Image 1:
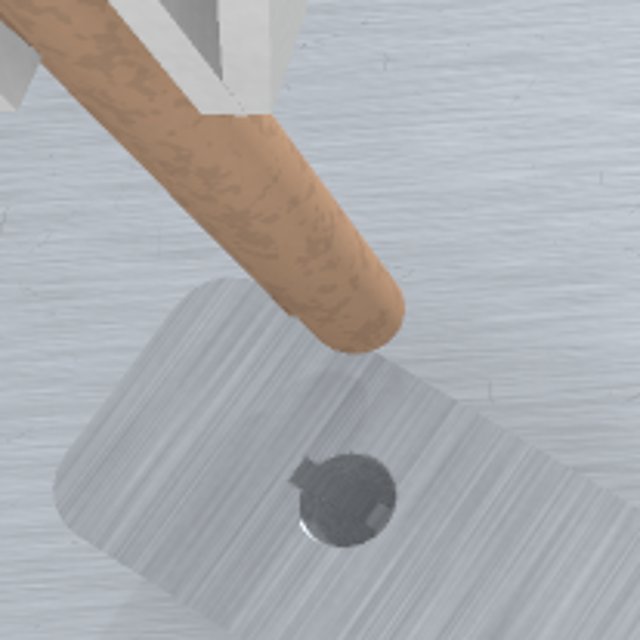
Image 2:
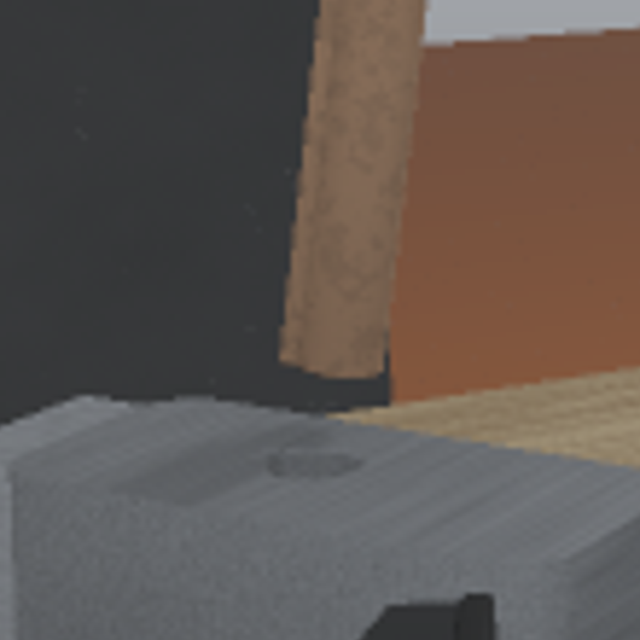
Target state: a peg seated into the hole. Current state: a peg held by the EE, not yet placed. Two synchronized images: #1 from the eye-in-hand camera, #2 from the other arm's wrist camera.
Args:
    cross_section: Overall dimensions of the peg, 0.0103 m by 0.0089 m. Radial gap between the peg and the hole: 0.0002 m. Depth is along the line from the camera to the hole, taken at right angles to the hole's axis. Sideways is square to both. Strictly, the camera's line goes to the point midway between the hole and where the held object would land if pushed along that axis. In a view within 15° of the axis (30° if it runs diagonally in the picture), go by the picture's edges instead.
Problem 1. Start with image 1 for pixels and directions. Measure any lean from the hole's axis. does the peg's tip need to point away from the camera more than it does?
no
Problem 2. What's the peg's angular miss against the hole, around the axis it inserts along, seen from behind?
29 degrees counterclockwise
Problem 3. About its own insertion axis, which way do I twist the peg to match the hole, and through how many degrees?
Clockwise, through 29 degrees.
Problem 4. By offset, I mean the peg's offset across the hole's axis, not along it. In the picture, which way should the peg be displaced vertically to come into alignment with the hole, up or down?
Down
